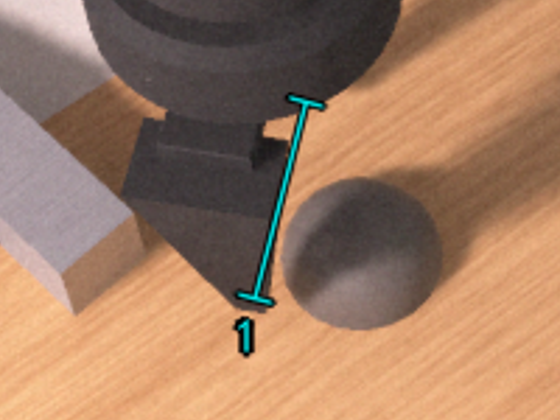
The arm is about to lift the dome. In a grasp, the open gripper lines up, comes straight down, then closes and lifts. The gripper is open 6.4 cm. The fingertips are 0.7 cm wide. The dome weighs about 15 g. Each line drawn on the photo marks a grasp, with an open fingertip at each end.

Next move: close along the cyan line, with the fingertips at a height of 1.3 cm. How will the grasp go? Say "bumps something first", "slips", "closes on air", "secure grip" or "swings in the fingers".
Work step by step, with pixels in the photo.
Open fingertips: (255, 298) and (306, 102)
Way in: clear.
Between the pads: nothing. They close 0.2 cm to the side of it.
Answer: closes on air
